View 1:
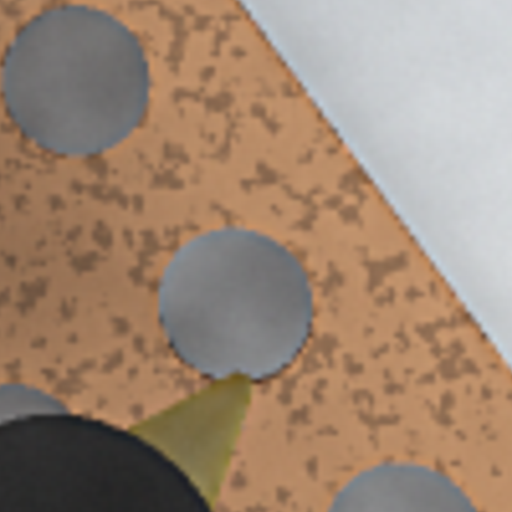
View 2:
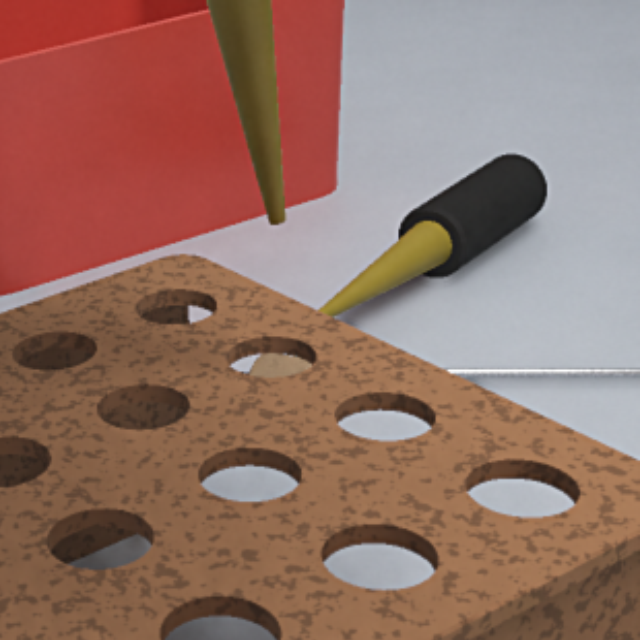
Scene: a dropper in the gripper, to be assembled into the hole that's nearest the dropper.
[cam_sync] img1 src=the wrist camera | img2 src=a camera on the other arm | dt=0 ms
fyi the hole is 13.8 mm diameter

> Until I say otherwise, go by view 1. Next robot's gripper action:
Tilt the dropper's rear end 10 deg to the right and 3 deg toward the top of the picture, pivoting on its tip. Shift the dropper 3.5 mm toward the top of the picture. Then guide it straight in.
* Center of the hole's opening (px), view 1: (235,306)
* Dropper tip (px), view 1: (239,387)
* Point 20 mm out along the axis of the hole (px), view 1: (234,335)
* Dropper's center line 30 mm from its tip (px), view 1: (159,481)
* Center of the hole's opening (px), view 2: (271,356)
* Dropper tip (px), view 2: (277,221)
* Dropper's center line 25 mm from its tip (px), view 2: (248,52)
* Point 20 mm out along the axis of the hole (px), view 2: (273,234)
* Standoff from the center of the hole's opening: 23.5 mm
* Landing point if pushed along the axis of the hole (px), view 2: (275,366)
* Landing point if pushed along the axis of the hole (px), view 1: (239,347)
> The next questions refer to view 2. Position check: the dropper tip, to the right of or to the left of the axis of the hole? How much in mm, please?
Right, 0.6 mm
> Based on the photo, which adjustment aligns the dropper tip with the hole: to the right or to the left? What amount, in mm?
Left, 0.6 mm
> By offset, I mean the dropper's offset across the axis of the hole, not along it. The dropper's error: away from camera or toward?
Toward the camera.
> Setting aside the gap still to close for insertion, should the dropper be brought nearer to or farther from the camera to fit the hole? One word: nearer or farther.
farther
